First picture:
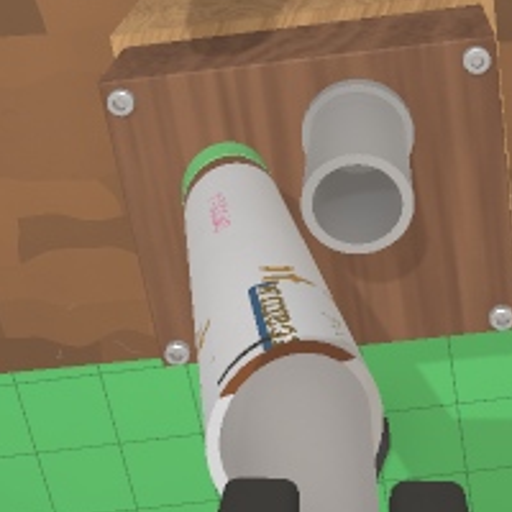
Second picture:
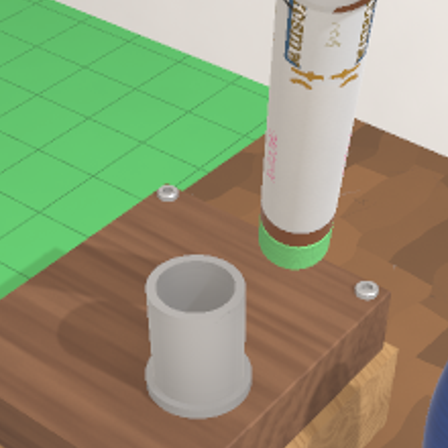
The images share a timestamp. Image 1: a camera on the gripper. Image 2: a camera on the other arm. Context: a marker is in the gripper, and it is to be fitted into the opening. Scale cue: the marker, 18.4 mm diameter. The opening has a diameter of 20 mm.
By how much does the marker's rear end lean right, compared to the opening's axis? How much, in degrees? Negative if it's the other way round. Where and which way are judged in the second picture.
1

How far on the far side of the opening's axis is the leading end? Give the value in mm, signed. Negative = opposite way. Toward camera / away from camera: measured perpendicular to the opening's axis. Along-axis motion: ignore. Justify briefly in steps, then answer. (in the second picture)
The second picture: leading end at [293, 240], opening at [195, 286]
The first picture: leading end at [226, 184], opening at [357, 204]
Let g be the gap along the axis, d the offset away from the second picture's camera, and s the offset to the right in the second picture
s ≈ 24.8 mm
In the second picture it looks 11.1 mm out along the axis: 0.76 g + 0.64 d - 0.04 s = 11.1
In the first picture it looks -28.2 mm across the axis (right is positive): -0.71 d - 0.71 s = -28.2
Solving: g = 3.3 mm, d = 14.9 mm
Answer: 14.9

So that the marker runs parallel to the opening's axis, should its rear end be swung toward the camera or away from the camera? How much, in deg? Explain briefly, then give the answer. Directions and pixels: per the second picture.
If it were straight, the marker would be seen about 52° from end-on
It's seen about 31° from end-on
Its rear end leans 52 - 31 = 21° toward the camera, so its leading end points away from the camera
Answer: away, 21°
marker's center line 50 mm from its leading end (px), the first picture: [252, 276]
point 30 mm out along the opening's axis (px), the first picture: [356, 301]
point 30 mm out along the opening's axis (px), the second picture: [191, 184]
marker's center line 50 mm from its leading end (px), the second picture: [310, 117]
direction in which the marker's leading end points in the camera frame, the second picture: [-0.04, 0.34, 0.94]
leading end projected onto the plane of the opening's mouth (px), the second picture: [293, 249]
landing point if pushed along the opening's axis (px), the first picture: [228, 176]

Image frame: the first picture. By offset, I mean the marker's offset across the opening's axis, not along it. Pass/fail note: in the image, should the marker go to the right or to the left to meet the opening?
To the right

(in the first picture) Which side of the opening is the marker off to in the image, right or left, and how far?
Left, 28.9 mm
